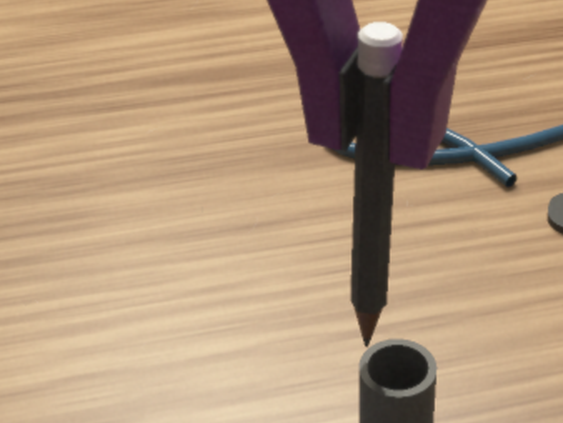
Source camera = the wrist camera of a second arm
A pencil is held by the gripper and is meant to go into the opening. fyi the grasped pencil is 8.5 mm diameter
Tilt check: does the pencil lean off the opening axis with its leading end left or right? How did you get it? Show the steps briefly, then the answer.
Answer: Leading end at [366, 345]
50 mm back along its center line: [374, 177]
If it were straight, that would be at [367, 180]
The difference has a component of 6.5 px right
At about 4.79 px/mm, that's 6.5 / 4.79 = 1.4 mm
Its tail end leans asin(1.4 / 50) = 2° that way, so its leading end points left
=> Left
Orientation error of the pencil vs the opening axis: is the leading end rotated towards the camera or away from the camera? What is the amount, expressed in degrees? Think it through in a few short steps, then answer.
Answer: Leading end at [366, 345]
50 mm back along its center line: [374, 177]
If it were straight, that would be at [367, 180]
The difference has a component of 3.3 px away from the camera
At about 3.01 px/mm, that's 3.3 / 3.01 = 1.1 mm
Its tail end leans asin(1.1 / 50) = 1° that way, so its leading end points towards the camera
=> 1° towards
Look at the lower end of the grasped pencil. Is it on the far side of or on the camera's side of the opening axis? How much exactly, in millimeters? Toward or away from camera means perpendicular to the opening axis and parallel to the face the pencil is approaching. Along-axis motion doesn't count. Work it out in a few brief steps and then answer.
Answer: Leading end at [366, 345], opening at [397, 367]
Gap along the axis ≈ 3.7 mm
Pushed straight in, it lands at [366, 356]
Its miss has a component of 9.9 px away from the camera
Scale that way ≈ 3.14 px/mm
Offset = 9.9 / 3.14 = 3.2 mm
=> 3.2 mm to the far side
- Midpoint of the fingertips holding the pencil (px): [377, 136]
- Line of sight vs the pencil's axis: 45°
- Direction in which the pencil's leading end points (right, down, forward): [-0.03, 0.77, 0.64]
